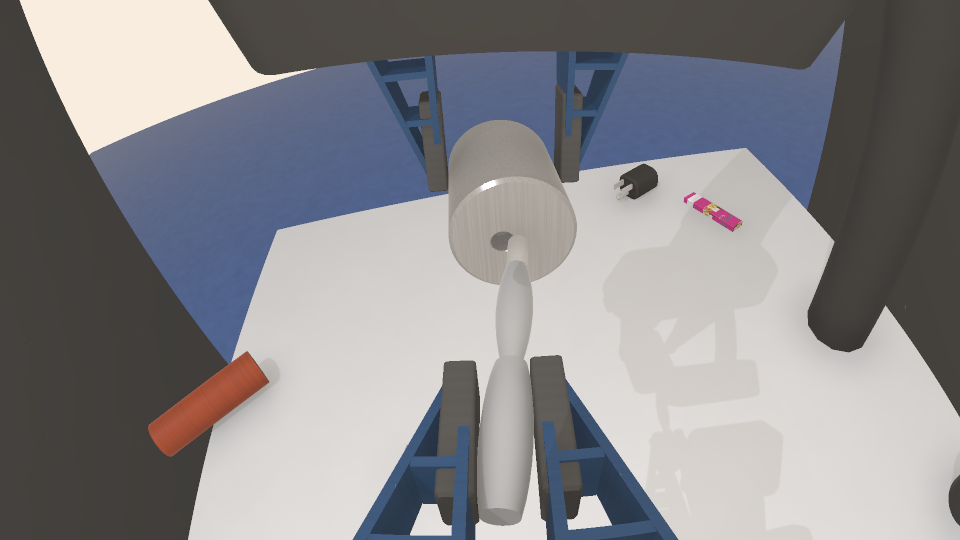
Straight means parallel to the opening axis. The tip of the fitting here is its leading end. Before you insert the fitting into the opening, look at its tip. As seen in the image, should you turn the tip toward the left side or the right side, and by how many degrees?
The left side, 8.4 degrees
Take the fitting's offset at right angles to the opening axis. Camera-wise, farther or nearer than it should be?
Farther
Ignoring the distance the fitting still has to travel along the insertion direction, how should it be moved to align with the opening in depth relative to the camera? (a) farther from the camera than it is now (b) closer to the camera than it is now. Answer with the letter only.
b
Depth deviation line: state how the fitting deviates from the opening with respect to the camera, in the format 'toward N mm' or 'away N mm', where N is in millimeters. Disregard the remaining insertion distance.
away 0.7 mm
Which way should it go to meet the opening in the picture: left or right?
Left
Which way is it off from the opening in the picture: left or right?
Right
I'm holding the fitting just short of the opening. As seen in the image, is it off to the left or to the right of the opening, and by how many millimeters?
To the right, 3.3 mm
